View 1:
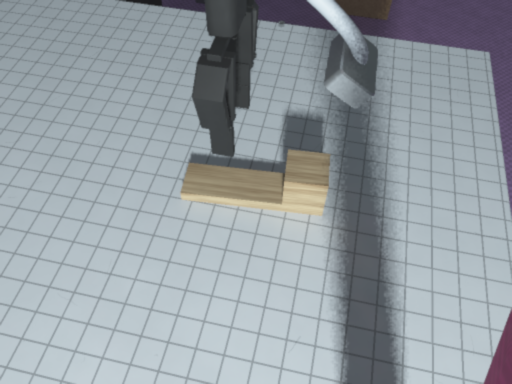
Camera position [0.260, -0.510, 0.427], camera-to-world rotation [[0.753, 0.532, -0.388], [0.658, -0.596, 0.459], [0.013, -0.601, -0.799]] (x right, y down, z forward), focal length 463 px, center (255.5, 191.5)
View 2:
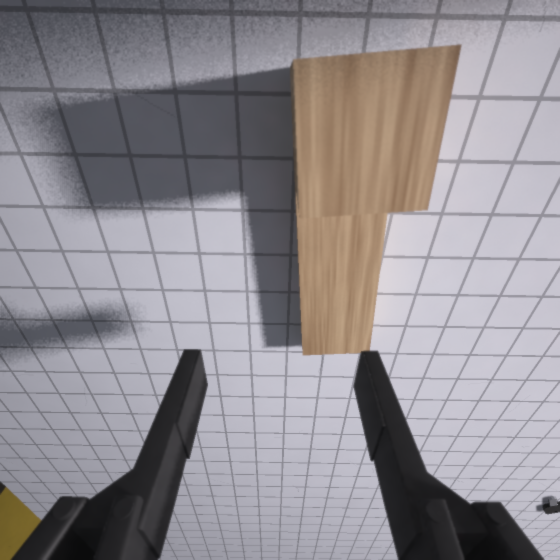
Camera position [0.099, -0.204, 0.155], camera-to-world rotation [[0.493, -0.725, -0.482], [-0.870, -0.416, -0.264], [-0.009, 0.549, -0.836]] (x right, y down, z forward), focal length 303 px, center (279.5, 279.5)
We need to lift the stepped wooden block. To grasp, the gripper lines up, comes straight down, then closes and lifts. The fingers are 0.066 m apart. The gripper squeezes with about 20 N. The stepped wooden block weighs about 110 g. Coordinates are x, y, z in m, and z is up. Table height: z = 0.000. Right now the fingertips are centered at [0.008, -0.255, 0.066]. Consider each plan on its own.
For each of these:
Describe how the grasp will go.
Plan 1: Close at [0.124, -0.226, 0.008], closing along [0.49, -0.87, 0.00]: It's held firmly, and lifts cleanly.
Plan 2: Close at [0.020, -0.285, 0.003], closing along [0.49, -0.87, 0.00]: It's held firmly, and lifts cleanly.
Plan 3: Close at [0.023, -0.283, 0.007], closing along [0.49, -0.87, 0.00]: It's held firmly, and lifts cleanly.
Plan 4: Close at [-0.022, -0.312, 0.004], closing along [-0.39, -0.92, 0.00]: A finger hits the stepped wooden block on the way in.
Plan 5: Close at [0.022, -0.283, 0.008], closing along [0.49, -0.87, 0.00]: It's held firmly, and lifts cleanly.
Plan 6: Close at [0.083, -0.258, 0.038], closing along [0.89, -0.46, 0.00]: It slips out as the fingers close.
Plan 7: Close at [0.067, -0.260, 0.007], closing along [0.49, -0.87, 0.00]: It's held firmly, and lifts cleanly.
